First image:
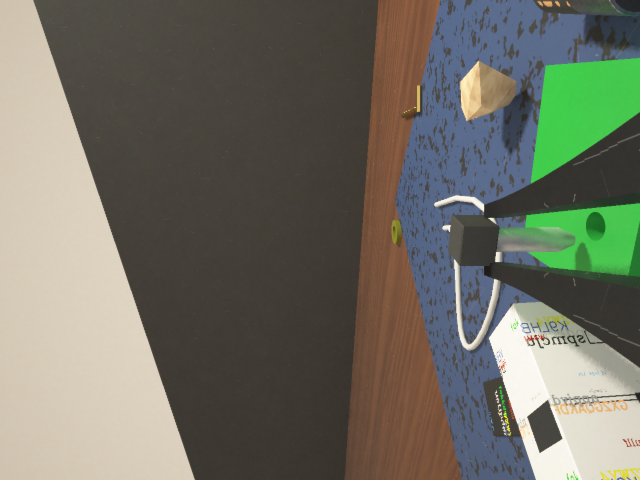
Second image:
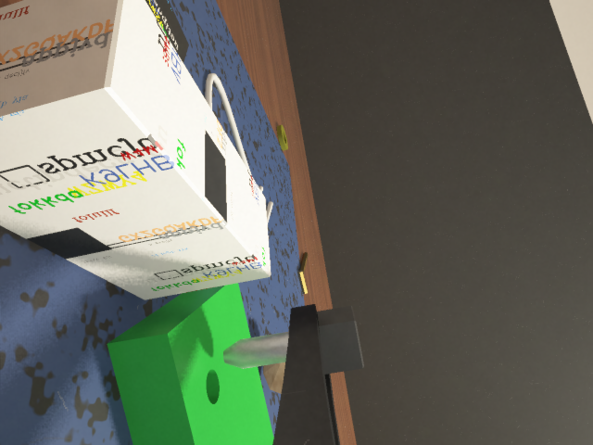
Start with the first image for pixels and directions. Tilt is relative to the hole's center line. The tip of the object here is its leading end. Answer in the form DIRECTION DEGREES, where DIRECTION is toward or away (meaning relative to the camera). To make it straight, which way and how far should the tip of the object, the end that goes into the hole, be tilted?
away 3.7
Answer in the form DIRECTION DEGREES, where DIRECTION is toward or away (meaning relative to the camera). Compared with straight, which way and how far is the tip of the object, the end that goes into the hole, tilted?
toward 3.7
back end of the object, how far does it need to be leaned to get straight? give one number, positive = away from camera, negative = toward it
-3.7°
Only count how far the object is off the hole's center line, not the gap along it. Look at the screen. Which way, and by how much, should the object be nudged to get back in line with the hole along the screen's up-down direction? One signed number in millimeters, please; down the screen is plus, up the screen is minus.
-4.6 mm
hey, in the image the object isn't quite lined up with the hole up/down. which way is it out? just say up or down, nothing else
down
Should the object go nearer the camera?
Yes
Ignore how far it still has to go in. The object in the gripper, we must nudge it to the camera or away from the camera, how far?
To the camera, 7.8 mm.
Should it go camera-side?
Yes.
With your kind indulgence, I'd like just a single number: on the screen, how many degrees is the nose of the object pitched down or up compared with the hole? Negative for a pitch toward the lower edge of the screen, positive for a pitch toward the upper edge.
-2.7°
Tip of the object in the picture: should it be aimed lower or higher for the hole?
higher
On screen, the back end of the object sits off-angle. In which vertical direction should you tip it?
Down
